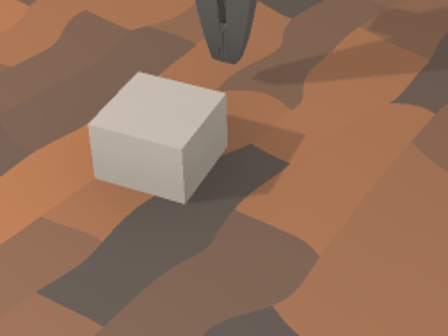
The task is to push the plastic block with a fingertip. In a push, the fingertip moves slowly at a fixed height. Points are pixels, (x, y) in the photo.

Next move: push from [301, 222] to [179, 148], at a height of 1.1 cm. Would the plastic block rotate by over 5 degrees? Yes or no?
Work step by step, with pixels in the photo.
In the photo, it goes mostly left.
The center of mass is at [160, 135]. Projected to the push's height, it's at [161, 139].
The push's line passes through the center of mass.
Pushing left, through the center of mass, slides it with almost no turn.
Answer: No
